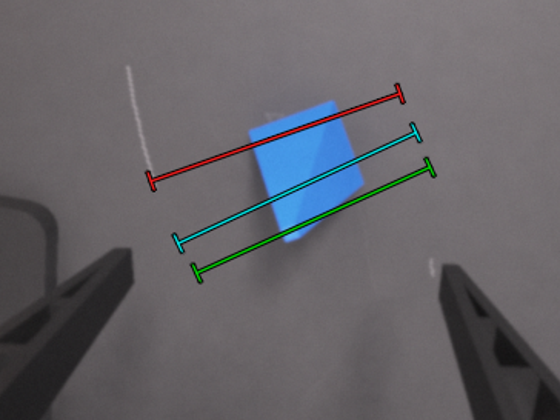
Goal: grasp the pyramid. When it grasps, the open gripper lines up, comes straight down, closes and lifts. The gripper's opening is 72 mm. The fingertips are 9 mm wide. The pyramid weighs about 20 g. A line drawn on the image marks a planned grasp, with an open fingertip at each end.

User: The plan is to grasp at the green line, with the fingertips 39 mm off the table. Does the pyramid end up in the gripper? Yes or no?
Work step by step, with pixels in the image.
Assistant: Open fingertips: (196, 273) and (429, 167)
Way in: clear.
The fingers overlap it by 17 mm from their tips.
Width at the pads: 13 mm
Once gripped, the pads press on it about 15° from head-on.
Weight: about 20 g
Center of mass: (303, 173), 5 mm horizontally from the middle of where it's gripped
The pads can hold that.
Answer: Yes
